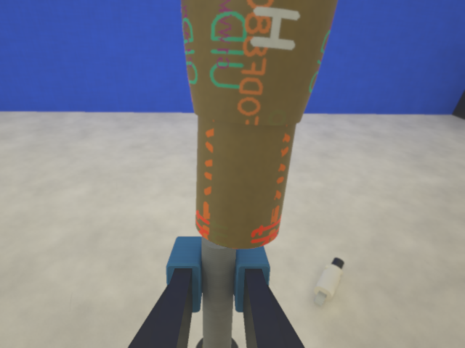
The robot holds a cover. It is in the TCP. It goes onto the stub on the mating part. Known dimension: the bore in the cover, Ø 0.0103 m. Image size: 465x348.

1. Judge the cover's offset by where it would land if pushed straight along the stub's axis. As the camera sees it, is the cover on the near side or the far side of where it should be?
the near side

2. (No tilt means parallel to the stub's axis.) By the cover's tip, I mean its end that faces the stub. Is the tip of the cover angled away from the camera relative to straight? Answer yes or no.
no

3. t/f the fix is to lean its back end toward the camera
true

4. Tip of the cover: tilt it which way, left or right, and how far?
2° to the right

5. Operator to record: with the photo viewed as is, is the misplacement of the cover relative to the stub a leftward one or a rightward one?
Rightward

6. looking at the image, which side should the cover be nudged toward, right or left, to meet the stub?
left

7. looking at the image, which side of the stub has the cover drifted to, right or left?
right
